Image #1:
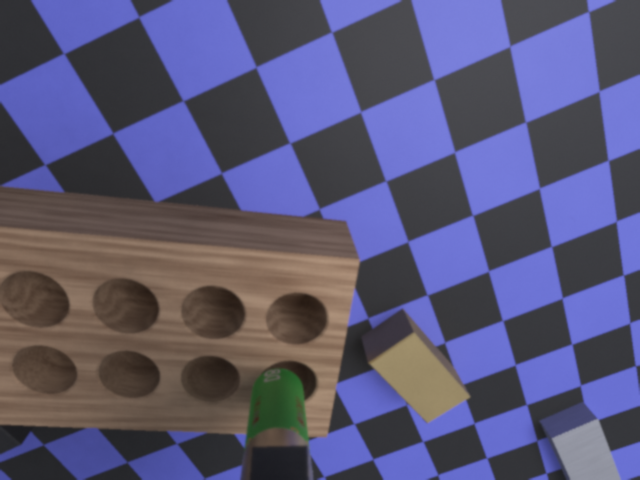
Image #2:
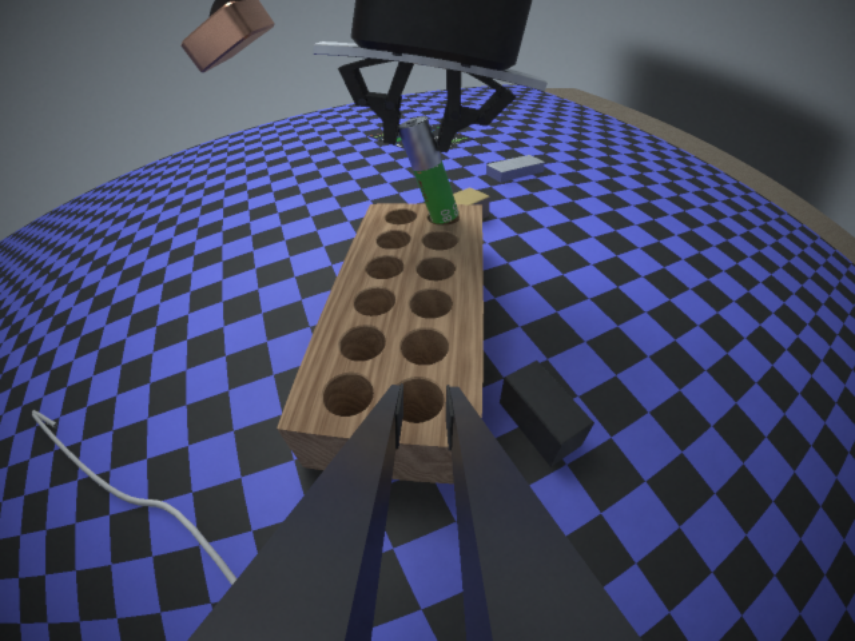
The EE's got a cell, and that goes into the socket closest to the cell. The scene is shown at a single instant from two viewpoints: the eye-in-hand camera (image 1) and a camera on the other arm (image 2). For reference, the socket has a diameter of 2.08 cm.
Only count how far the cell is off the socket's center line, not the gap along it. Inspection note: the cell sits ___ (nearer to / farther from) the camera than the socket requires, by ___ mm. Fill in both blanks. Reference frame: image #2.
Nearer to, 3.8 mm
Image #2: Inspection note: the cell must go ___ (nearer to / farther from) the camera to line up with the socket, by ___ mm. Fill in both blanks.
Farther from, 3.8 mm
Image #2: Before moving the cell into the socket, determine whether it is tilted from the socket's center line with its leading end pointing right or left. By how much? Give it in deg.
16° right
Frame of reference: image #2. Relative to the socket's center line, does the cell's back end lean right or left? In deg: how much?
16° left
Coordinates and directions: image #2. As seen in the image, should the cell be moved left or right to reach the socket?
Left
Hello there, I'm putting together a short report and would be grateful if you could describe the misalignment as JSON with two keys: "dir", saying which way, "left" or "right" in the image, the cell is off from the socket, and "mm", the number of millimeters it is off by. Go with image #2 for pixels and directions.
{"dir": "right", "mm": 1.1}
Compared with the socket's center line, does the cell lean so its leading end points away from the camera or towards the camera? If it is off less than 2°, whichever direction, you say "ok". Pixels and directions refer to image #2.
ok
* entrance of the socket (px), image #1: (288, 384)
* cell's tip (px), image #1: (277, 392)
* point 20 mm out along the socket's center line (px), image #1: (288, 429)
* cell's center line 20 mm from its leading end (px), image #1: (277, 423)
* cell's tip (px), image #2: (445, 216)
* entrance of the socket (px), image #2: (443, 216)
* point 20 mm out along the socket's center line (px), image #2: (442, 189)
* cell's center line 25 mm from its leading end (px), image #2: (433, 182)
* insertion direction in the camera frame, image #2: [0.04, 0.71, 0.70]
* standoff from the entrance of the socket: 2.4 mm
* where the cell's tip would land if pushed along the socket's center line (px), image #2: (445, 219)
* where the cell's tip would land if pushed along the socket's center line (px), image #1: (277, 387)
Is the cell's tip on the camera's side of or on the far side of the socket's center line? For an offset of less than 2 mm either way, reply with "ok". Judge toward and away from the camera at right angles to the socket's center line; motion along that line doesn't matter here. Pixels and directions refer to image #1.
ok
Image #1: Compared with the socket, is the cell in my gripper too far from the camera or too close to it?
It's too far from the camera.
